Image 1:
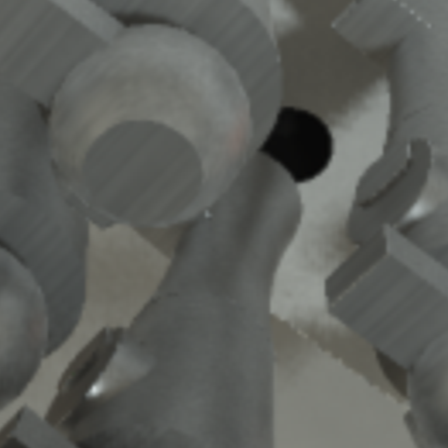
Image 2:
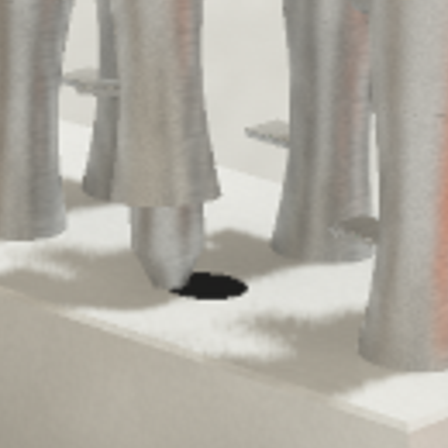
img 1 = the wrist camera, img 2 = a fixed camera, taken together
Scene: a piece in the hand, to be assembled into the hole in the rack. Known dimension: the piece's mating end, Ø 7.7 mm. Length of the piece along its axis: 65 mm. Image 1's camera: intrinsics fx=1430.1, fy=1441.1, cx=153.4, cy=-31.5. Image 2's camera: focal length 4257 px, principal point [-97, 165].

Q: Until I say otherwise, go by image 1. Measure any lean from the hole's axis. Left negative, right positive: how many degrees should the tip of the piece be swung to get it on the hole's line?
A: -5°
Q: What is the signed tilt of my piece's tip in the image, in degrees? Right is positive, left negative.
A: 5°
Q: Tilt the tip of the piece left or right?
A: Left
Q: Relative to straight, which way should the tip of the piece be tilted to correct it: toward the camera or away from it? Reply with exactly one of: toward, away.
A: toward
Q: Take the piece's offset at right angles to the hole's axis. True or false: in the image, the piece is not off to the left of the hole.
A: False
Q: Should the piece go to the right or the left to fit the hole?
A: It should go to the right.
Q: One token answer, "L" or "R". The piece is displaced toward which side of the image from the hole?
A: L
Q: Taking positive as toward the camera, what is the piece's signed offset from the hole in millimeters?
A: -1.9 mm
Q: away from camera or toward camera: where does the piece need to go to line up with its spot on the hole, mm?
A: toward camera, 1.9 mm
